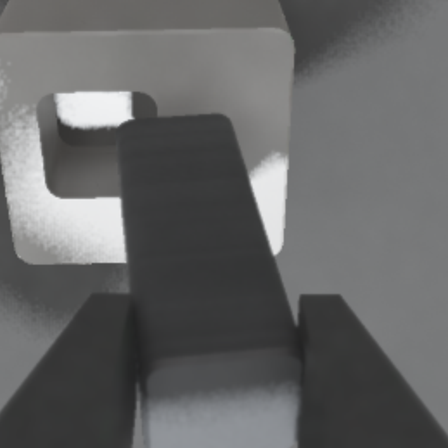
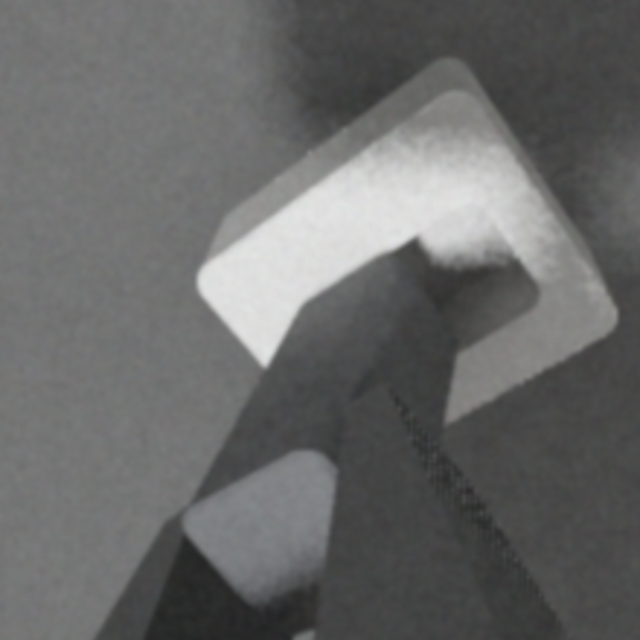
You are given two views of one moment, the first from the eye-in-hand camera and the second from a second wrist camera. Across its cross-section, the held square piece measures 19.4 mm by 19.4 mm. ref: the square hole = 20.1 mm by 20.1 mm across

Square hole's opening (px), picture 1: (100, 147)
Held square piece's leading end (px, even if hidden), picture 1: (174, 163)
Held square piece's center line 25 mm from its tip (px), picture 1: (193, 258)
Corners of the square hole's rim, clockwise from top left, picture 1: (34, 93), (156, 91), (160, 197), (47, 199)
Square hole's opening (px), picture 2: (454, 285)
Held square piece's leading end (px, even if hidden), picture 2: (377, 328)
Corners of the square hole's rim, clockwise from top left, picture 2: (360, 271), (475, 195), (549, 300), (435, 367)
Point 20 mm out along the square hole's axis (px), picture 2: (462, 348)
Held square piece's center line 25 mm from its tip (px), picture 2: (346, 411)
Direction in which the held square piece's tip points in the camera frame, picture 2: [0.23, -0.47, 0.85]
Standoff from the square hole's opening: 2.9 mm
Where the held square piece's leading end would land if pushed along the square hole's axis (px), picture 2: (377, 320)
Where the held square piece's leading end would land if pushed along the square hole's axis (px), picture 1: (174, 155)
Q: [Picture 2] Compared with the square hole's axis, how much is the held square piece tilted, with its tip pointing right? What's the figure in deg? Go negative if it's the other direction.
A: +8
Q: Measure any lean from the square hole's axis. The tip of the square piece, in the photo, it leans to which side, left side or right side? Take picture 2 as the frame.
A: right
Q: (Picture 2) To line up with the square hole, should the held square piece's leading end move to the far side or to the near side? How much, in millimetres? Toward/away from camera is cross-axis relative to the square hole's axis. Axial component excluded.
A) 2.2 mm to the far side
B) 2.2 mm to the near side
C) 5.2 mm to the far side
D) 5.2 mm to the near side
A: D
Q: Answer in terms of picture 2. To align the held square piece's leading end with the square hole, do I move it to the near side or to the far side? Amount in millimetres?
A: 5.2 mm to the near side
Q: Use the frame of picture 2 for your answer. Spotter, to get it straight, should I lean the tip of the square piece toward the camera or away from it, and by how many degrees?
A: Toward the camera, 2°
